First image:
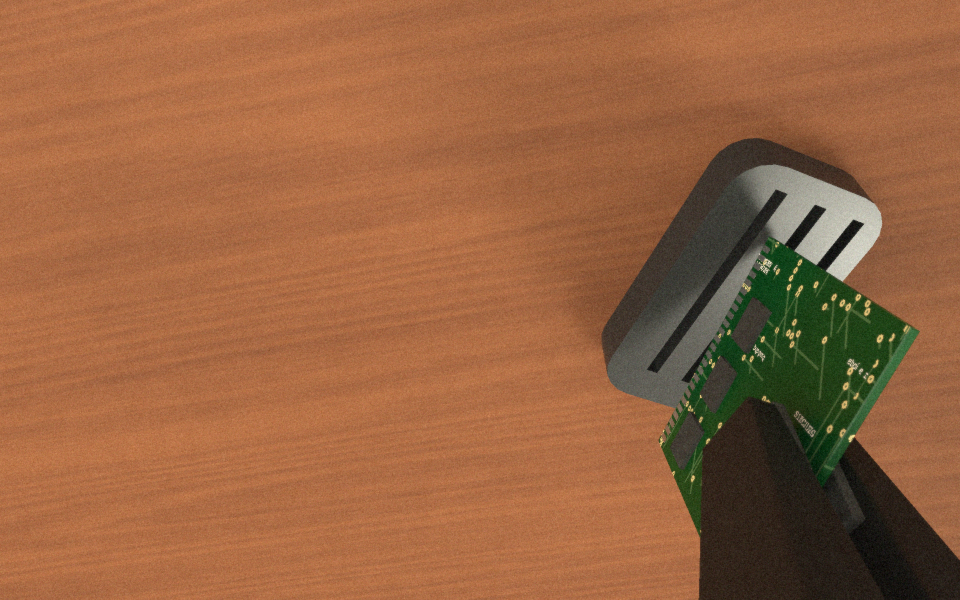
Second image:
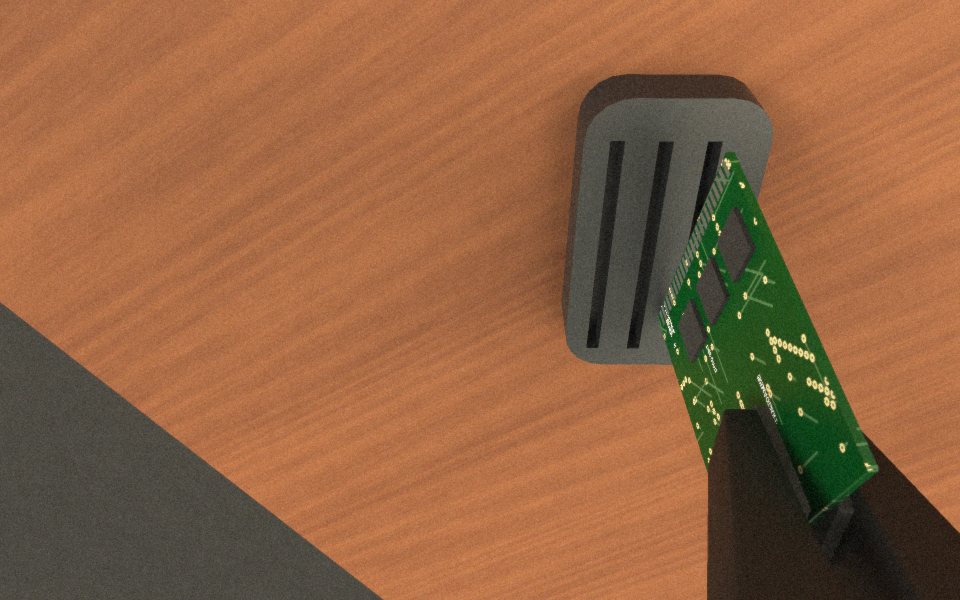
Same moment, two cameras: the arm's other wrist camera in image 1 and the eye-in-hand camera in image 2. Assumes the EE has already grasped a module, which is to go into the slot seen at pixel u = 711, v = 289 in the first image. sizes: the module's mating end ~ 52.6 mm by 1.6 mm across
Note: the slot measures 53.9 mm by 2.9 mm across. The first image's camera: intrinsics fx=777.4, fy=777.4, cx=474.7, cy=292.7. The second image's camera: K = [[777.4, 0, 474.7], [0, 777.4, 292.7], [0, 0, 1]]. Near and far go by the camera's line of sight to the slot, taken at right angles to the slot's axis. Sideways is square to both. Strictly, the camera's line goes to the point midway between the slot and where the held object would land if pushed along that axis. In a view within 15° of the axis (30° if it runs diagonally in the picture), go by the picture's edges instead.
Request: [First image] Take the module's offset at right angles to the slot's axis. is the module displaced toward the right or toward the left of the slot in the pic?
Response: toward the left
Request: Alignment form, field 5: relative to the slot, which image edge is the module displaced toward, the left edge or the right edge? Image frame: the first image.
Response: Left edge
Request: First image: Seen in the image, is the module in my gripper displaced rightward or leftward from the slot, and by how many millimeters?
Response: Leftward, 4 mm
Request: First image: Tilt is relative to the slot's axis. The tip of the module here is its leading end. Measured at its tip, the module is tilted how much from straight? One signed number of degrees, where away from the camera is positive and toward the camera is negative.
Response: +19°
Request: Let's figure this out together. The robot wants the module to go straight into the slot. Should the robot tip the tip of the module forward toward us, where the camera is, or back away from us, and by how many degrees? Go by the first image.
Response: Forward toward us, 19 degrees.
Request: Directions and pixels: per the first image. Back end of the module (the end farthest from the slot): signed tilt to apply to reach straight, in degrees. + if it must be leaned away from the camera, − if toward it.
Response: 19°
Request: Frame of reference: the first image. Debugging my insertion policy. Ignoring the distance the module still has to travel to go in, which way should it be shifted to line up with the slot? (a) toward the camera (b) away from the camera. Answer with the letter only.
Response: a
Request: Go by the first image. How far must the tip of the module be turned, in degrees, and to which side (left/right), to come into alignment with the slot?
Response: 8 degrees, right
